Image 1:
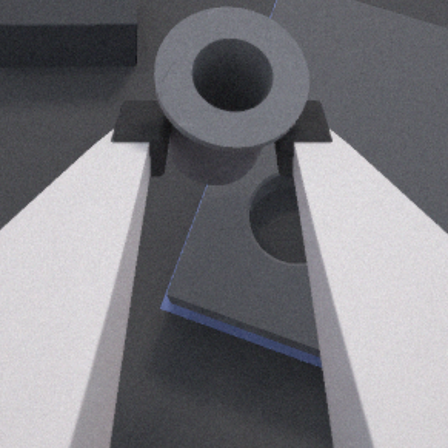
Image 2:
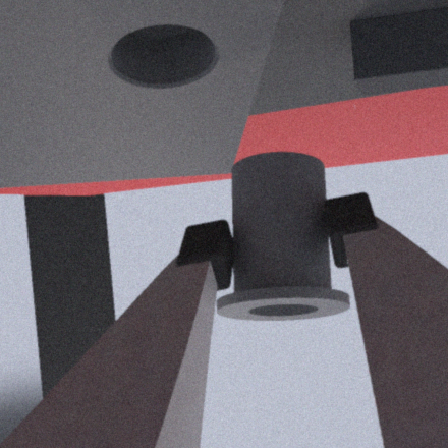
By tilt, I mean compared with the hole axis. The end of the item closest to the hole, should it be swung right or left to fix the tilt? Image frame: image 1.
It should be swung right.

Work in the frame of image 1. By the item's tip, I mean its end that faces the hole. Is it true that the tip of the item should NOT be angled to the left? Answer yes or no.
yes

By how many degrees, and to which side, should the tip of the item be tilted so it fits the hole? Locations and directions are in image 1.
7° to the right

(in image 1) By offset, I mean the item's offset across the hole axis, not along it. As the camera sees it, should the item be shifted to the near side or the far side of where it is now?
the near side

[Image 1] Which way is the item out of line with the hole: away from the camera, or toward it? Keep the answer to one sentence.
It is out of line away from the camera.

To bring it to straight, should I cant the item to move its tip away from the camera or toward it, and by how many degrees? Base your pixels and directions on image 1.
Tip away from the camera, 2°

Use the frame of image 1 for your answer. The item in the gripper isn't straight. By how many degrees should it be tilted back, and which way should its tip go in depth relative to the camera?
2°, tip away from the camera

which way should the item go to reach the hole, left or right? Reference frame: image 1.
right

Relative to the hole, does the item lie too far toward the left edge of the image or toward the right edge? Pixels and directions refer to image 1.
It lies too far toward the left edge.

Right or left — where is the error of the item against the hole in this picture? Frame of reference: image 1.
Left
